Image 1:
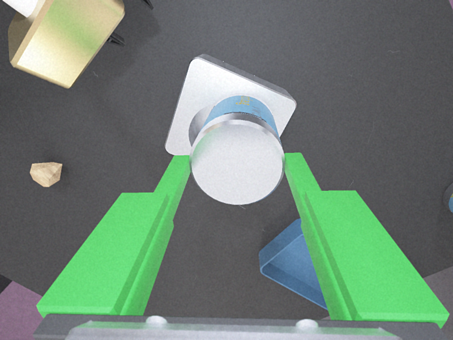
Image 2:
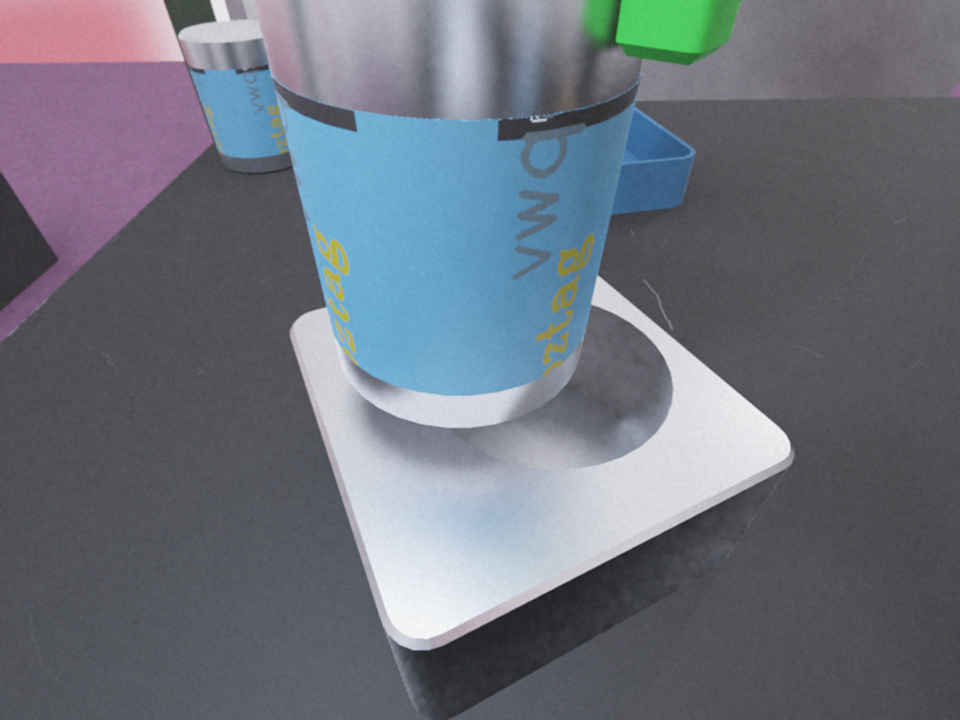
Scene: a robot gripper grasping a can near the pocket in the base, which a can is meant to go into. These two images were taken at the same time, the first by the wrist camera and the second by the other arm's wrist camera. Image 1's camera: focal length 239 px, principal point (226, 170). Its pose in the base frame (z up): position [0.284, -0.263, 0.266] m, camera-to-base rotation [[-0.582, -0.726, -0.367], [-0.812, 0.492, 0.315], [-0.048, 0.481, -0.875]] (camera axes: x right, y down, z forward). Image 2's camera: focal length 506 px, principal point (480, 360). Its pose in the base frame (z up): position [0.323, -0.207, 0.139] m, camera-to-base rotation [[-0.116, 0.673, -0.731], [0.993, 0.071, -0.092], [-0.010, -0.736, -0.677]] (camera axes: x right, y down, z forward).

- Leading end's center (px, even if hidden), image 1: (240, 126)
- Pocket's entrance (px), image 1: (221, 136)
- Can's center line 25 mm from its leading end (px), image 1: (239, 136)
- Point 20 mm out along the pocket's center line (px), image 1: (219, 144)
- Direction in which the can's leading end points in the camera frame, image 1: [0.09, -0.48, 0.87]
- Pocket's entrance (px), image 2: (546, 367)
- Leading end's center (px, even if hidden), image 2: (460, 339)
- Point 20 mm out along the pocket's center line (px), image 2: (552, 305)
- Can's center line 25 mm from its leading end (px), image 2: (459, 254)
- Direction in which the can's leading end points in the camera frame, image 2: [-0.02, 0.72, 0.69]
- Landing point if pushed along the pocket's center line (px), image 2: (461, 360)
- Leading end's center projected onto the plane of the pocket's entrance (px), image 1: (240, 124)
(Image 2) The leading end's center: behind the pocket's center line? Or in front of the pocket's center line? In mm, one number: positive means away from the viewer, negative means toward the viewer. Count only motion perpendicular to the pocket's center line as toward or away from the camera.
+2
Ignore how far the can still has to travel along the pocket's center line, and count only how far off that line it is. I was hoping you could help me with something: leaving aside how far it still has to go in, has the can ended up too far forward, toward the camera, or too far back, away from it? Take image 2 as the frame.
back
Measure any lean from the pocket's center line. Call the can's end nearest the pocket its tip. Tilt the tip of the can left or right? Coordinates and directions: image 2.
Right
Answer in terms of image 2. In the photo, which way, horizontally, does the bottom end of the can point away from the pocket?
Left
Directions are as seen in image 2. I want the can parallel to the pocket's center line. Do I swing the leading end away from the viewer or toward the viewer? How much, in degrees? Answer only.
1° toward
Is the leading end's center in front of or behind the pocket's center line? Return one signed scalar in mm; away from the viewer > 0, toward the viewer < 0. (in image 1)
-14
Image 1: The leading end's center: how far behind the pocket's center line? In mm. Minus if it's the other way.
-14
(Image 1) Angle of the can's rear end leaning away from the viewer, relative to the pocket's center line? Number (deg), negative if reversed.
0
